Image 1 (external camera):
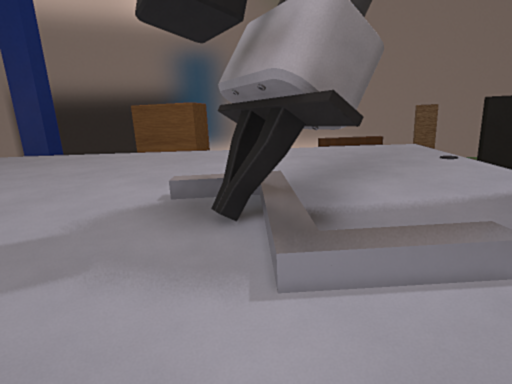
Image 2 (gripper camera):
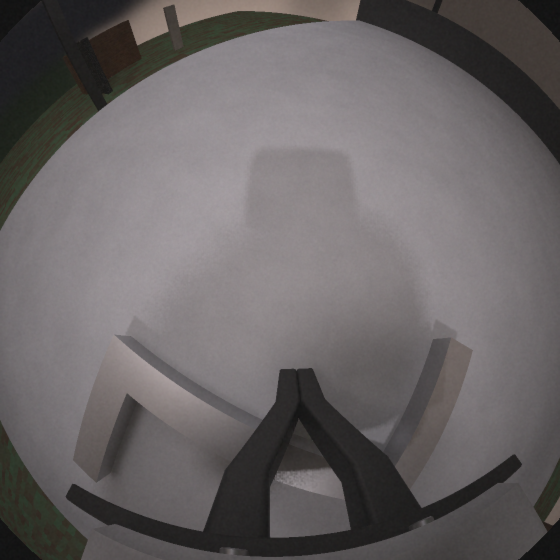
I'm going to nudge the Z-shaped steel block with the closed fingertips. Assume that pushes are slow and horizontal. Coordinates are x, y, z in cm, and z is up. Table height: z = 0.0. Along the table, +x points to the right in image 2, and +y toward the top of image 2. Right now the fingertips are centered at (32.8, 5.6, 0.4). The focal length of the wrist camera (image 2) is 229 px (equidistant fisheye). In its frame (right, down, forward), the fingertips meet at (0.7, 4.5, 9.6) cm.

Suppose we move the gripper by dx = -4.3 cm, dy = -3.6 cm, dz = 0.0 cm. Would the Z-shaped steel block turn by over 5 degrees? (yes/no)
yes

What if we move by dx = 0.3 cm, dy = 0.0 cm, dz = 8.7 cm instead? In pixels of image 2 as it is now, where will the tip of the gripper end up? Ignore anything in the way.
(407, 503)

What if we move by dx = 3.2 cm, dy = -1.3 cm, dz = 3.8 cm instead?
(402, 426)

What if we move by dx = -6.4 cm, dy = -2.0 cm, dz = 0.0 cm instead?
(162, 410)

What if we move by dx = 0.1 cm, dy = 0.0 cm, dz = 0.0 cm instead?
(296, 380)

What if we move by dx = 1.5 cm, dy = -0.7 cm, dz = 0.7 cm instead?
(331, 395)
